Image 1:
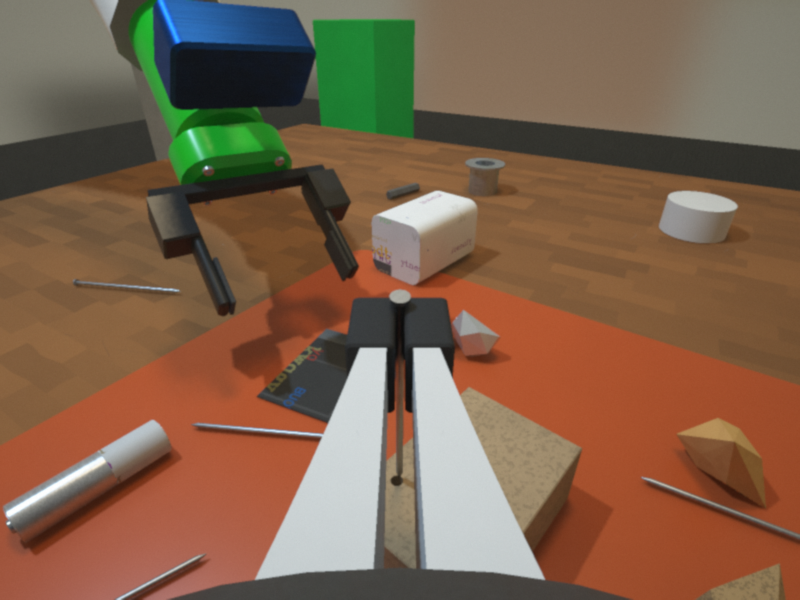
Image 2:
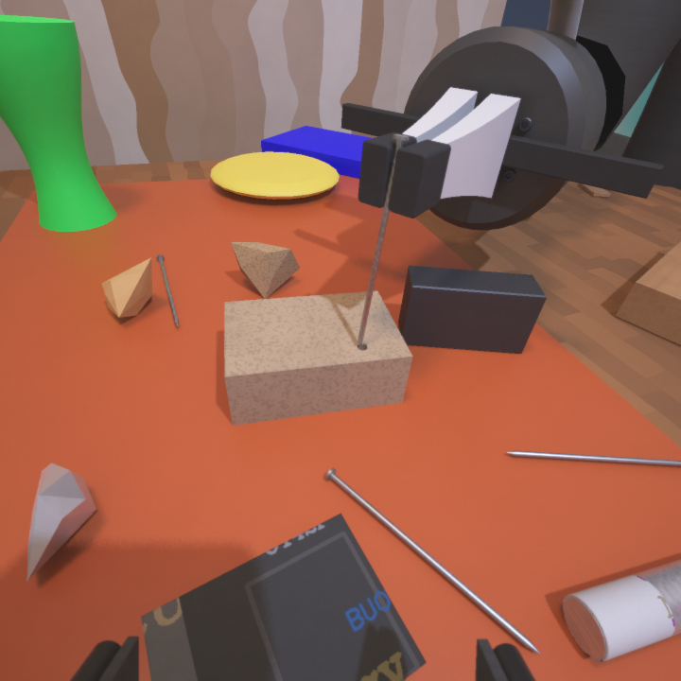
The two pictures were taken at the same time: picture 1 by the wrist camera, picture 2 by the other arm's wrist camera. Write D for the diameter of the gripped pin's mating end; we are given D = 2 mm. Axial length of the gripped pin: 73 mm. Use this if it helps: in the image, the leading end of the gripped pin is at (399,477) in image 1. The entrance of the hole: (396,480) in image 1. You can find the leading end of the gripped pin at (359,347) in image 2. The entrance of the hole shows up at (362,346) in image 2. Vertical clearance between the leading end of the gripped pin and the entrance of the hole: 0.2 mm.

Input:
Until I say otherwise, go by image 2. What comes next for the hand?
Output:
Swing the gripped pin's tail end 4° to the left and 7° nearer to the camera, pivoting on its tip. Shift the gripped pin 1 mm to the right. Then guide it straight in.
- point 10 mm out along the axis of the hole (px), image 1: (396,458)
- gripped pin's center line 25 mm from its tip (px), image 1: (399,430)
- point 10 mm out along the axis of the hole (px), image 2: (364,326)
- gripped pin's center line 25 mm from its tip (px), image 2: (370,287)
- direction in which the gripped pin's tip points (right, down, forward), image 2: [-0.14, 0.84, 0.52]
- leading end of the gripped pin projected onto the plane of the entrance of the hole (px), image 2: (359,347)
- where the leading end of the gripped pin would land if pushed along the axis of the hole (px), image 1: (399,477)
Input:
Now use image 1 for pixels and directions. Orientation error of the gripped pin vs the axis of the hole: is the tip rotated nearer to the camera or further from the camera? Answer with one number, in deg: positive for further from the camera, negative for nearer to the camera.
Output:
8
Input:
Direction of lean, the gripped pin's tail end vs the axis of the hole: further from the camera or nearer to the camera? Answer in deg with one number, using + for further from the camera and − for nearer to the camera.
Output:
-8
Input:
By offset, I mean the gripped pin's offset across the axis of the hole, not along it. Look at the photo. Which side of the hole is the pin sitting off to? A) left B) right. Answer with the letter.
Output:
B
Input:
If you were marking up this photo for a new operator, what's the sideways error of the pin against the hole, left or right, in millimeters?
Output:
Right, 1 mm
